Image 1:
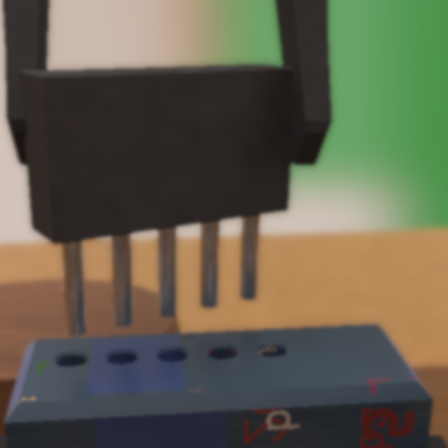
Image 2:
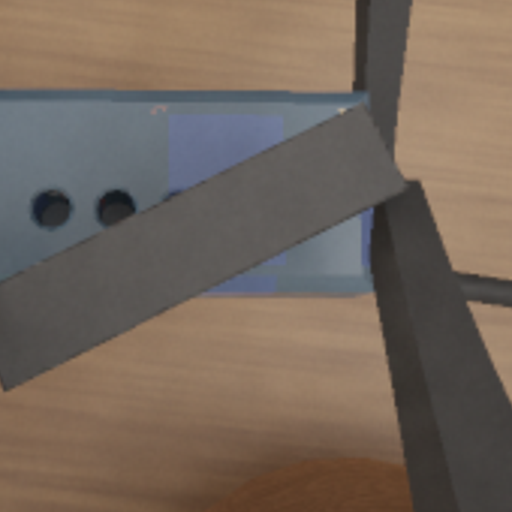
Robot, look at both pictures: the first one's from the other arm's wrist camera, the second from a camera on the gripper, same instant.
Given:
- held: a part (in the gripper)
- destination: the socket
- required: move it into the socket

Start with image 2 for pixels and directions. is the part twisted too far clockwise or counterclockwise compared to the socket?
counterclockwise
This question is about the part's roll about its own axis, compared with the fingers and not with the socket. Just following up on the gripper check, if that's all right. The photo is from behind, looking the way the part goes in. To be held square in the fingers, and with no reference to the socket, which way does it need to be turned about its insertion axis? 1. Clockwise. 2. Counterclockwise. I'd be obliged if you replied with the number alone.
1
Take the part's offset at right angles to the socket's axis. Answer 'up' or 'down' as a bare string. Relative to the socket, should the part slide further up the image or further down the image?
up
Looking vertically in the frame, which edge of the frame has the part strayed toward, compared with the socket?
The bottom edge
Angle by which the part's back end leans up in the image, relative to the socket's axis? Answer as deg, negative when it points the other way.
-1
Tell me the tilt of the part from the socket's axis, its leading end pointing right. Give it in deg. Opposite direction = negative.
2
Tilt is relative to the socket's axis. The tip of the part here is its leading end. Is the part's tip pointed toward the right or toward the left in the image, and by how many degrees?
Toward the right, 2°
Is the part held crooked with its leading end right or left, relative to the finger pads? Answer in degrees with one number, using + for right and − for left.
0
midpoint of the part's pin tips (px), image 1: [167, 313]
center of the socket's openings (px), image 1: [172, 354]
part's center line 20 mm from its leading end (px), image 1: [166, 193]
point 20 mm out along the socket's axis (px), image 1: [168, 233]
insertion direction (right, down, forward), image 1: [0.01, 0.91, 0.41]
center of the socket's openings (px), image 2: [180, 208]
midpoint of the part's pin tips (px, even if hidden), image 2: [185, 259]
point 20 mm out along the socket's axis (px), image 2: [186, 190]
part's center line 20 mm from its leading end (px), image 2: [186, 251]
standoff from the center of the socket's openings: 4 mm
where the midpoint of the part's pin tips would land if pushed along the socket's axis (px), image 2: [183, 261]
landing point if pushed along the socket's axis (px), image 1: [168, 337]
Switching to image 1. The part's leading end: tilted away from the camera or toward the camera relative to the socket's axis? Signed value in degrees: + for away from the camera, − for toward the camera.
-1
